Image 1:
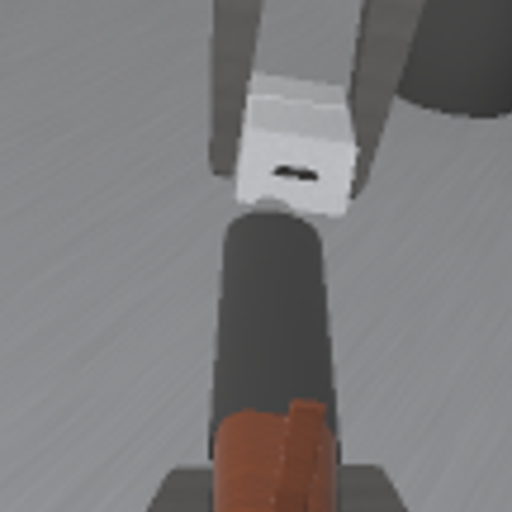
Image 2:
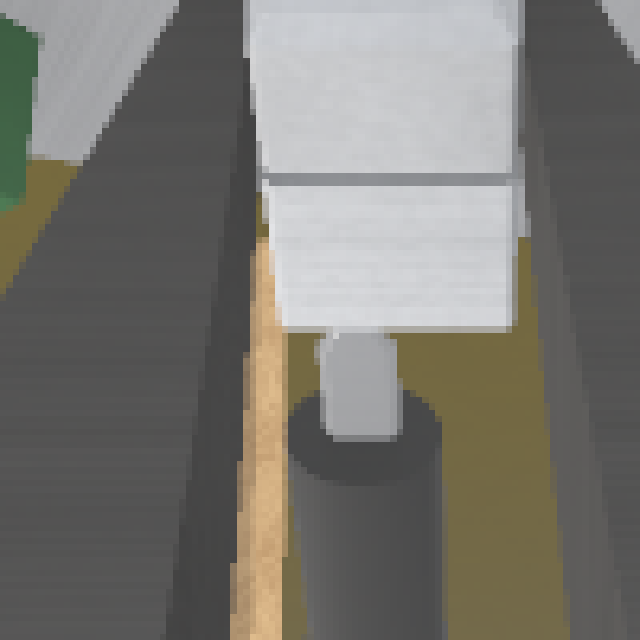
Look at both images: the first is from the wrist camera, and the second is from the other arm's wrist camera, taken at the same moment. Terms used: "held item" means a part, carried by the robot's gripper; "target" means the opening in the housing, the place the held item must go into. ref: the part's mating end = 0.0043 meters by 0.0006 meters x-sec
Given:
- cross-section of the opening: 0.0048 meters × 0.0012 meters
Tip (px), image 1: (272, 198)
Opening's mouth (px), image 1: (296, 173)
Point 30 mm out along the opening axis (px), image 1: (302, 285)
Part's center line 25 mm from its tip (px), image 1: (273, 301)
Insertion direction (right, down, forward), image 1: [0.00, -0.27, 0.96]
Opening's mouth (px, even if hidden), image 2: (396, 254)
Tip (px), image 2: (354, 328)
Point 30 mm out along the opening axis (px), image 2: (408, 522)
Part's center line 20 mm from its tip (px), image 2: (367, 499)
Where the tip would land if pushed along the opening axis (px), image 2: (349, 247)
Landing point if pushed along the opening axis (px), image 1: (272, 173)
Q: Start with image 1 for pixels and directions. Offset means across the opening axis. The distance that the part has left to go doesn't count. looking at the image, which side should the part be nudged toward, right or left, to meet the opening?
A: right
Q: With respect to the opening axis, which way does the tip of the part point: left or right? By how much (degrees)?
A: 0 degrees
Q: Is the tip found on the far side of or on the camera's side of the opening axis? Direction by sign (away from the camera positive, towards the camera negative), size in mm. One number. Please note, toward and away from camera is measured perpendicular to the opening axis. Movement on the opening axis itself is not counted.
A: 0
